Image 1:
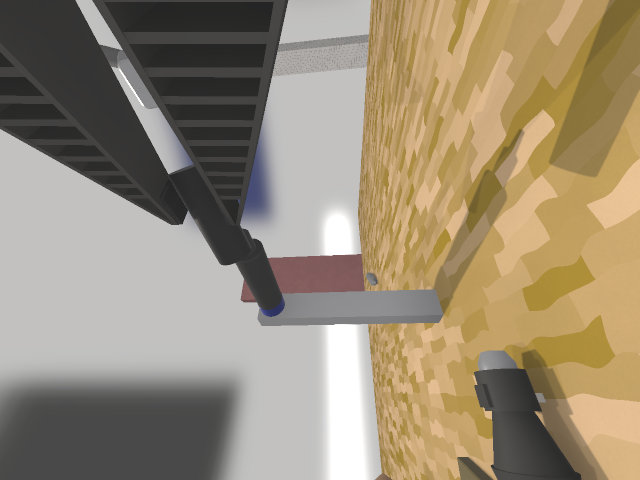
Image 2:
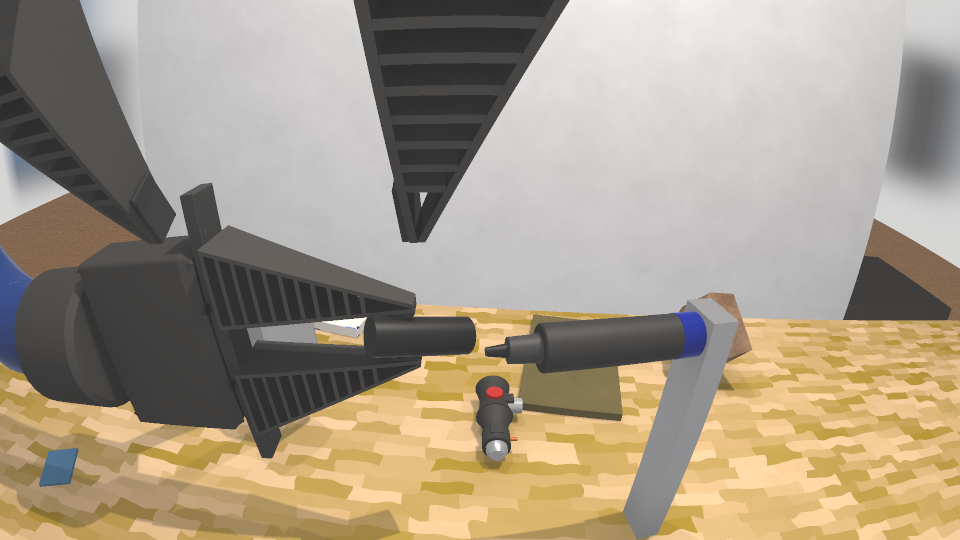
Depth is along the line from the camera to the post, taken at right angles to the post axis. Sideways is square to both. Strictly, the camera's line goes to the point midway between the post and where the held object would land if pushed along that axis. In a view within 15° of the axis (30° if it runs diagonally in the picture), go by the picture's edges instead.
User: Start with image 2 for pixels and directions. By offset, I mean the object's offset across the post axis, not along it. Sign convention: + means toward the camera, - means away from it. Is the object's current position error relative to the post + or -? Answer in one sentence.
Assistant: The error is -.

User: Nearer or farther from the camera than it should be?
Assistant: farther

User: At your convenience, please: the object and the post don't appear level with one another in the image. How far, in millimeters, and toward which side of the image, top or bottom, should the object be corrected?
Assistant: Toward the bottom, 6.4 mm

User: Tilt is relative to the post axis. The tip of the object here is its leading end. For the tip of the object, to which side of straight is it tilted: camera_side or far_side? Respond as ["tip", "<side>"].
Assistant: ["tip", "far_side"]
